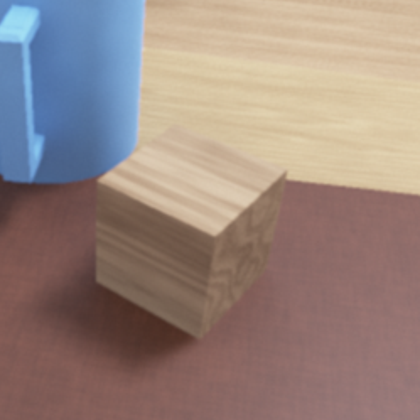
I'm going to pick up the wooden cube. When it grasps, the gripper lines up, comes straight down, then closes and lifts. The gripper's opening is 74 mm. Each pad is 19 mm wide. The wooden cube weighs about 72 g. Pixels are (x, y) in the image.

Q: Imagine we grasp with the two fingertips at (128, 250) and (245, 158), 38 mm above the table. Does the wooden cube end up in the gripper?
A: Yes.
